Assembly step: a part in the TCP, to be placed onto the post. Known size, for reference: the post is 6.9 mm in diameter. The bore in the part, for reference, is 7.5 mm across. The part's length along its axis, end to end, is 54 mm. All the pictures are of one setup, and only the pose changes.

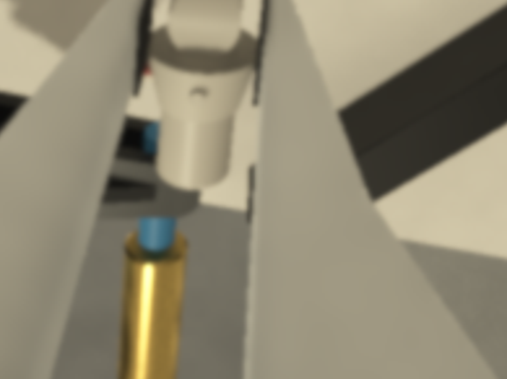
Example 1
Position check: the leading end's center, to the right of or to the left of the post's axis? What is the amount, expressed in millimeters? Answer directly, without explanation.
5.5 mm right
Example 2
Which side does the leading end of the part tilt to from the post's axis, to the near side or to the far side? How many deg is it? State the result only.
0.0°
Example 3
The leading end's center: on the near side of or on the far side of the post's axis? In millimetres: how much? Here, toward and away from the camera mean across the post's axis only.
16.5 mm to the near side

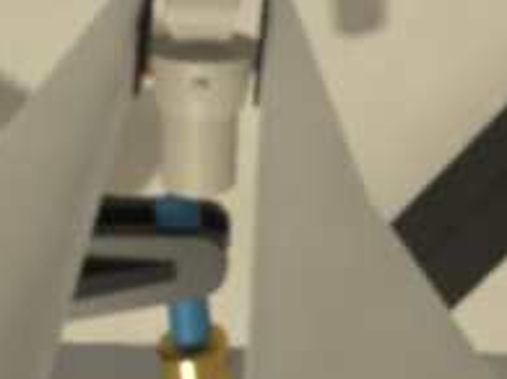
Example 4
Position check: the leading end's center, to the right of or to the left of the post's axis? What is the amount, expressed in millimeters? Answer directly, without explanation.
3.9 mm right
